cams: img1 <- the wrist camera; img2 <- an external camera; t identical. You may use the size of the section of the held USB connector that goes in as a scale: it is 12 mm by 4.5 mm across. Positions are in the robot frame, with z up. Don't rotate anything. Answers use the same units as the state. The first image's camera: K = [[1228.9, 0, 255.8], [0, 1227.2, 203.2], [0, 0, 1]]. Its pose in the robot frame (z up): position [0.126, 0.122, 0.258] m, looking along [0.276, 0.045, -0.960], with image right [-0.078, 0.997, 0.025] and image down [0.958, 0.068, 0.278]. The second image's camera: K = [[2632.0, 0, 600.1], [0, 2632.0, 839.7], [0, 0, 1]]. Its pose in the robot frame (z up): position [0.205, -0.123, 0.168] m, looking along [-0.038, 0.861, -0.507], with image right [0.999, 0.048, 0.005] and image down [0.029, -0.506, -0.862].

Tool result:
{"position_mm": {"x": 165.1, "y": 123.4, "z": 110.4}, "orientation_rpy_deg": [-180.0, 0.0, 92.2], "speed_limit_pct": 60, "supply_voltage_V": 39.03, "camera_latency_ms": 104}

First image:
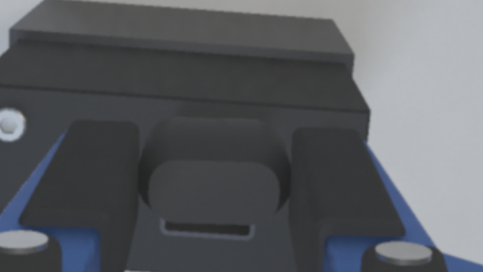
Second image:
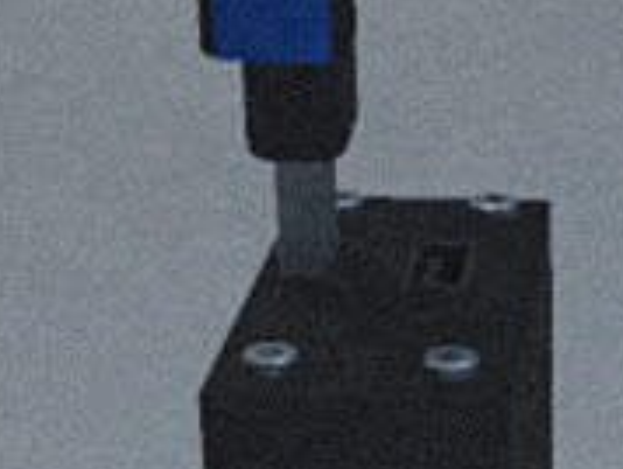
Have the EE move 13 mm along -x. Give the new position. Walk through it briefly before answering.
Now at {"x": 165.1, "y": 123.4, "z": 110.4}
Move by {"x": -13.0, "y": 0.0, "z": 0.0}
x: 165.1 - 13.0 = 152.1
y: 123.4 + 0.0 = 123.4
z: 110.4 + 0.0 = 110.4
Answer: {"x": 152.1, "y": 123.4, "z": 110.4}

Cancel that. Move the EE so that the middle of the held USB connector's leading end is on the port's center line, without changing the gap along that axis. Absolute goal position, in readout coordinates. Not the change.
{"x": 177.7, "y": 123.1, "z": 110.4}

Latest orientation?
[-180.0, 0.0, 92.2]
